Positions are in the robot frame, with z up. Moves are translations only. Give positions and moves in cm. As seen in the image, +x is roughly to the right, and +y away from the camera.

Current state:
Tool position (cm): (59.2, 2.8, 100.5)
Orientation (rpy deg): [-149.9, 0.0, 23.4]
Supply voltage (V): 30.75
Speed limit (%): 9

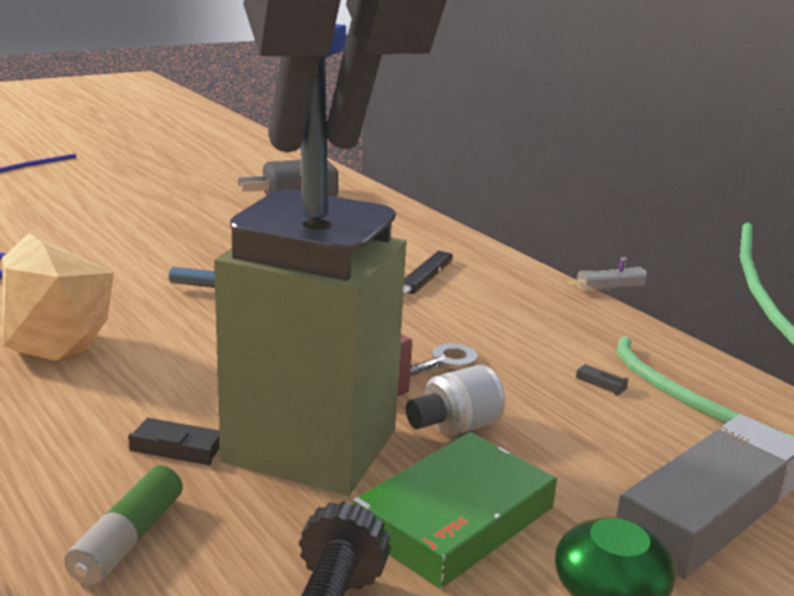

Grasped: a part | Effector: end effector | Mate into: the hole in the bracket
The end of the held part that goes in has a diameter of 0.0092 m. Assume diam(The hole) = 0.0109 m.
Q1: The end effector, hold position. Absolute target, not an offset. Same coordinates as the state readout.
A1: (59.2, 2.8, 100.5)
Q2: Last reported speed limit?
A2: 9%
